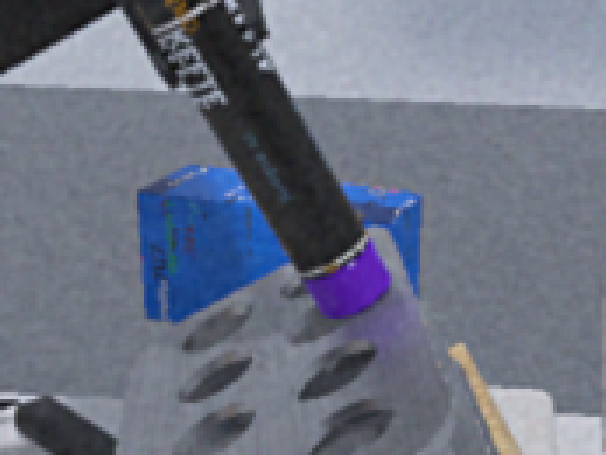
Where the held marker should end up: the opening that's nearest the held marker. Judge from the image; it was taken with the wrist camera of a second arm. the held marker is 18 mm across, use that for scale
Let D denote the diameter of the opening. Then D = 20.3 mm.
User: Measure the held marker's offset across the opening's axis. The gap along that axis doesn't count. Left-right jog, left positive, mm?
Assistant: 9 mm
